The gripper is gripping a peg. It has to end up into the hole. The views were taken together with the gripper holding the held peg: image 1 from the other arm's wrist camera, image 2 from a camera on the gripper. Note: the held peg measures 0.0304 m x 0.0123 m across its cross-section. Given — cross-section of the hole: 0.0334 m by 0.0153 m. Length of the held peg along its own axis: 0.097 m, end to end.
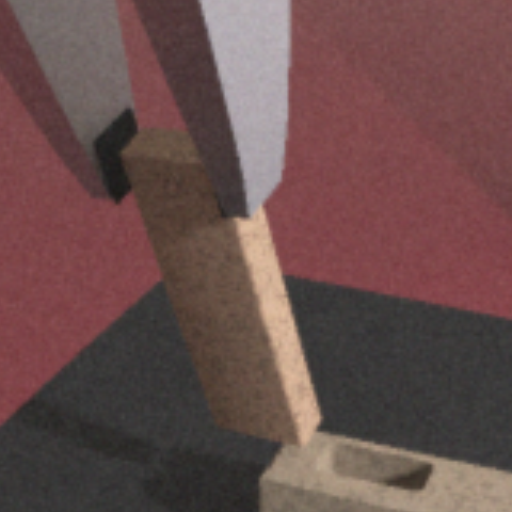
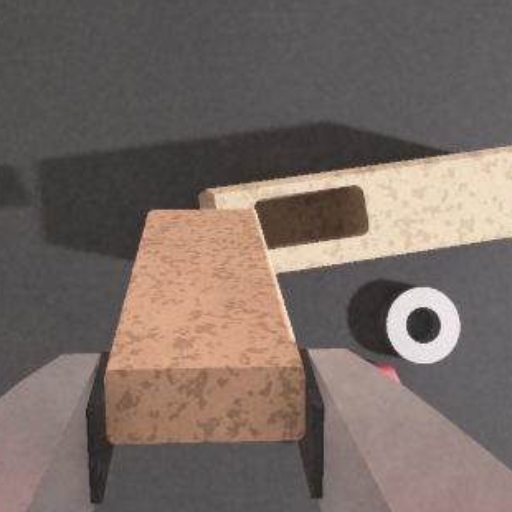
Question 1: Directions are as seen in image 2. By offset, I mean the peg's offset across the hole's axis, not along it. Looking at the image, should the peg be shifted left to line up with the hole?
No
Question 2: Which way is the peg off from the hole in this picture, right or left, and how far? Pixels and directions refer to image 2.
Left, 33 mm
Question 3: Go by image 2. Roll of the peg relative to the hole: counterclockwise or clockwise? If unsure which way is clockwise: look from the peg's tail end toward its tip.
Clockwise
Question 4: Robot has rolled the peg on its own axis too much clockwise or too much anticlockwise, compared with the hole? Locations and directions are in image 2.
clockwise
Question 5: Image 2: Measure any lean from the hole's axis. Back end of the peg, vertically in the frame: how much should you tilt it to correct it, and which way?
16°, up
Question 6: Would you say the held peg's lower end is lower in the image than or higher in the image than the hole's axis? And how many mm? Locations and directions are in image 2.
4 mm lower
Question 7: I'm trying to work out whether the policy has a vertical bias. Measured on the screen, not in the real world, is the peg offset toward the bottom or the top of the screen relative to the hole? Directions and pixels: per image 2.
Bottom
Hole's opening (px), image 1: [373, 466]
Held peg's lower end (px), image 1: [268, 421]
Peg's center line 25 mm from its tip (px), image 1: [248, 361]
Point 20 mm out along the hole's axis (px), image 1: [376, 408]
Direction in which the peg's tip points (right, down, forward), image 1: [0.08, 0.68, 0.73]
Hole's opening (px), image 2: [312, 217]
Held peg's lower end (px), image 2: [202, 230]
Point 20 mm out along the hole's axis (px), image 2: [328, 214]
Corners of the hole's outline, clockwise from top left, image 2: [252, 199], [362, 183], [370, 234], [260, 251]
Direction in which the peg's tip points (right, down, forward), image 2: [-0.01, -0.18, 0.98]
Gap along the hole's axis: 7 mm
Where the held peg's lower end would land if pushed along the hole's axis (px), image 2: [200, 230]
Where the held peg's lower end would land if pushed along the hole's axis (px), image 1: [268, 441]
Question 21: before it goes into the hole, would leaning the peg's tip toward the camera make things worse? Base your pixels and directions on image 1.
no
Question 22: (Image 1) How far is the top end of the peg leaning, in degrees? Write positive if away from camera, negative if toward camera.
-13°
